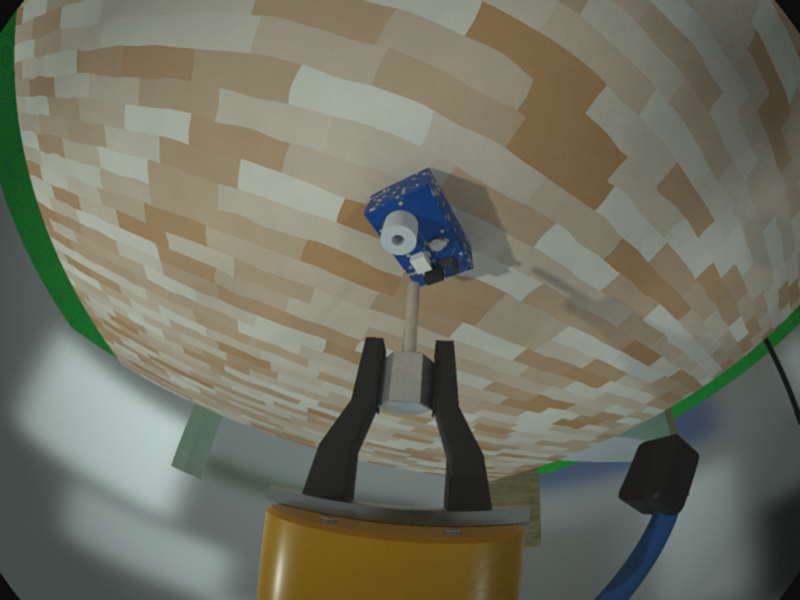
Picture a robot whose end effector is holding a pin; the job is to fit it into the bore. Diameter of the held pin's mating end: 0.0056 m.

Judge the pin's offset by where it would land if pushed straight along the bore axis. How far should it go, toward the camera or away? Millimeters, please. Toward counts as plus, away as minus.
+11.7 mm

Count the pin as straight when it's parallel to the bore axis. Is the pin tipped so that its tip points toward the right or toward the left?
Its tip points toward the left.

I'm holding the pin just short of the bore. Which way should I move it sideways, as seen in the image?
Left.

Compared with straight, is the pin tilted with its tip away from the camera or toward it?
It's tilted with its tip toward the camera.

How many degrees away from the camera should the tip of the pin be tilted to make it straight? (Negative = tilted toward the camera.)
8.8°

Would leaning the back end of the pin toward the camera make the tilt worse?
No
